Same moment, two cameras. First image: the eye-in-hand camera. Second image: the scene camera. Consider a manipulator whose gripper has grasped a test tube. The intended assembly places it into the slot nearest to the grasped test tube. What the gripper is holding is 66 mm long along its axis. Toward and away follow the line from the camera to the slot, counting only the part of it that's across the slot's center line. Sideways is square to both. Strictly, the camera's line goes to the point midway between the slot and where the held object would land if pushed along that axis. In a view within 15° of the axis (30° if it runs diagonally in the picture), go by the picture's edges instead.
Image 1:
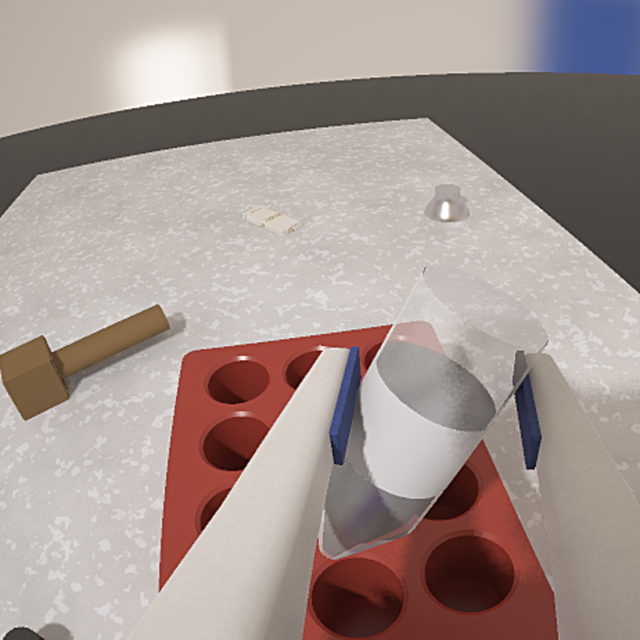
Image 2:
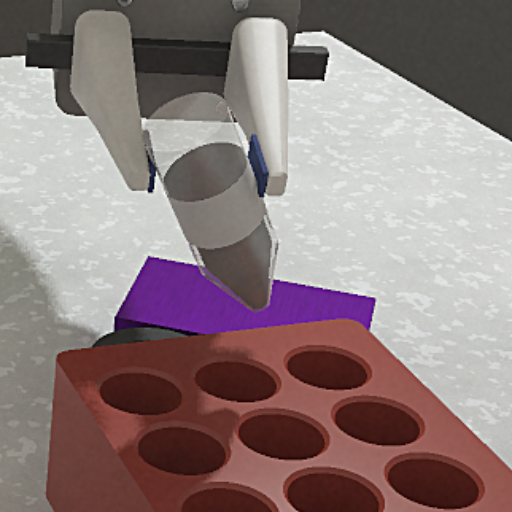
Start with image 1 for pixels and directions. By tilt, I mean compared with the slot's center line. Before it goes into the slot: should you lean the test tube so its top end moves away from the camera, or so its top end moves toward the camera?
toward

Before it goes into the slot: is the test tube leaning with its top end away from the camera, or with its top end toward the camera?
away

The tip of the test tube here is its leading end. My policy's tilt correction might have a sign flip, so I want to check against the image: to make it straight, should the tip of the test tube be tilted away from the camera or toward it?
The tip should be tilted away from the camera.

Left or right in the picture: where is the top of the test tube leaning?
Right

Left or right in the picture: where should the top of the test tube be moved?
Left

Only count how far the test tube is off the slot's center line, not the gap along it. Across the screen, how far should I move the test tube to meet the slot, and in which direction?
2.8 mm to the right

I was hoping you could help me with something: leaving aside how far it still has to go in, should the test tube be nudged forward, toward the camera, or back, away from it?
forward

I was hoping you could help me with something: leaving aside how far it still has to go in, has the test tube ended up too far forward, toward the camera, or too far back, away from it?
back

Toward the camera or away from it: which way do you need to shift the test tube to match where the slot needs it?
Toward
